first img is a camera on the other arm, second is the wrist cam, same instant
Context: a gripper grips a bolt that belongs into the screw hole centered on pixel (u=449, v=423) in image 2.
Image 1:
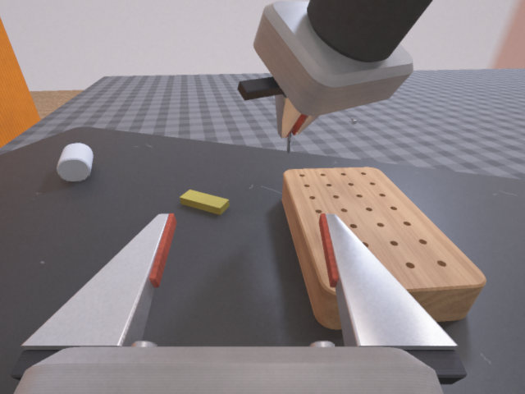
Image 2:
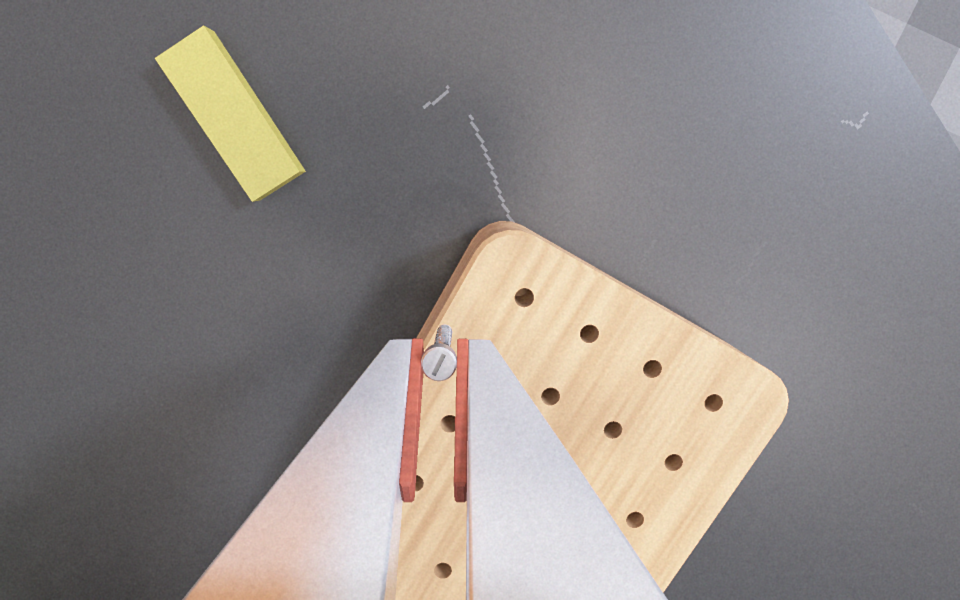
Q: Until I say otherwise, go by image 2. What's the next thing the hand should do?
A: Move the bolt 2 mm right and 29 mm to the far side. Then guide it straight in.
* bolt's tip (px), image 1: (288, 153)
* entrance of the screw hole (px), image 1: (312, 197)
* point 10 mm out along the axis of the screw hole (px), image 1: (313, 185)
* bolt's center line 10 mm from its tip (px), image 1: (289, 140)
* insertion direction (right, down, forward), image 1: [-0.02, 0.85, 0.52]
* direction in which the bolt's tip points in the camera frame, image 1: [0.01, 0.85, 0.53]
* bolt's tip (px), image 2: (444, 331)
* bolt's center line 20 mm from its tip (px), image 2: (439, 362)
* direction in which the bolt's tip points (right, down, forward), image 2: [0.00, -0.20, 0.98]
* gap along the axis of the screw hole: 24 mm
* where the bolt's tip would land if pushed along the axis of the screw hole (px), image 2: (446, 304)
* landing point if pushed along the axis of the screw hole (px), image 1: (286, 181)
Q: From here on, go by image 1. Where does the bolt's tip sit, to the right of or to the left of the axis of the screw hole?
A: left
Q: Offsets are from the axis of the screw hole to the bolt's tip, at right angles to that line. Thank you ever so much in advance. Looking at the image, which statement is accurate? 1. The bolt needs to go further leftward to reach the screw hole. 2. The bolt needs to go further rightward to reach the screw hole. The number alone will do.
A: 2
